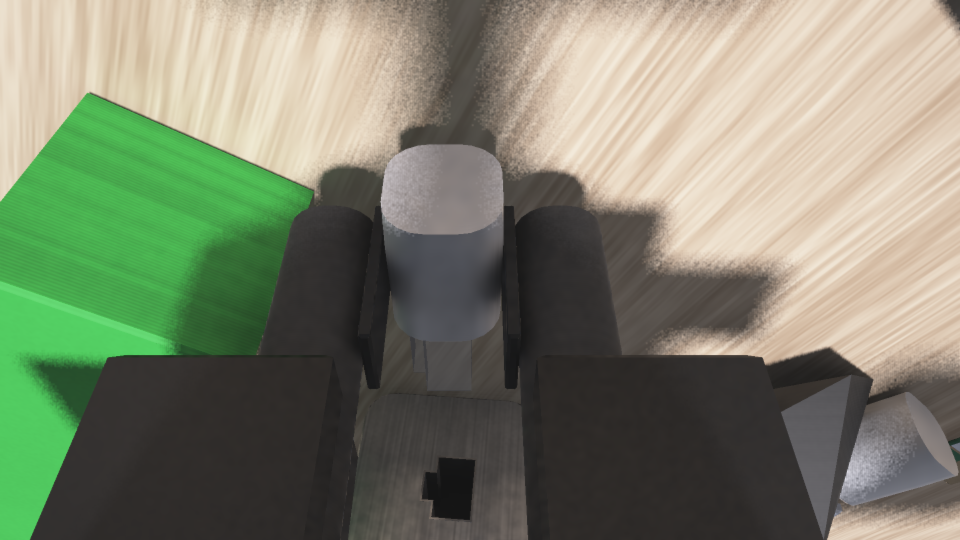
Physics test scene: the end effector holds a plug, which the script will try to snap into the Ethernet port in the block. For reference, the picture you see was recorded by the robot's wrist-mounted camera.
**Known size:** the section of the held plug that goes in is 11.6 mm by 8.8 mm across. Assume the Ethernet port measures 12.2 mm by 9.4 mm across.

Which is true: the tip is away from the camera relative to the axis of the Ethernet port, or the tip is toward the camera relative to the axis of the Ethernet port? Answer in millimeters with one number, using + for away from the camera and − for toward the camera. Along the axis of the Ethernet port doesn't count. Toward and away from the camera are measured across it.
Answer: 3.0
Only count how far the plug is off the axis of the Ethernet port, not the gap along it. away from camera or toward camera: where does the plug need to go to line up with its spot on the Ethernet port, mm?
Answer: toward camera, 3.0 mm
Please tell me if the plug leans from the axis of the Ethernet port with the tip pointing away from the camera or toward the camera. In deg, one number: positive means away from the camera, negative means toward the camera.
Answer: 0
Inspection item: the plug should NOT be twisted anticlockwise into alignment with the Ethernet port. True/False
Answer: True
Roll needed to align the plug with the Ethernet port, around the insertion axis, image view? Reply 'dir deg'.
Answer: cw 5
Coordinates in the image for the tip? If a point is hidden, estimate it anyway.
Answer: [450, 359]
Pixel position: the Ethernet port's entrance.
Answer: [453, 487]
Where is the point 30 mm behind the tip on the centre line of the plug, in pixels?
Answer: [444, 216]
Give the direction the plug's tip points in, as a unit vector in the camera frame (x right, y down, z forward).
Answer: [0.00, 0.68, 0.74]
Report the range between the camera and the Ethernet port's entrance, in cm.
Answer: 14.1 cm
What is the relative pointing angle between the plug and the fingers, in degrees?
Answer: 90°
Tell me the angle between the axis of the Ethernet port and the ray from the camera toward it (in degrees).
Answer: 26°
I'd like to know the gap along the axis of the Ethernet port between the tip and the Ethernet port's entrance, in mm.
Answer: 37.0 mm
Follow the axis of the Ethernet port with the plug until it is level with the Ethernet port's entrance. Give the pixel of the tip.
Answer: [455, 472]
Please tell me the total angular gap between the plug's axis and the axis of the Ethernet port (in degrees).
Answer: 0°
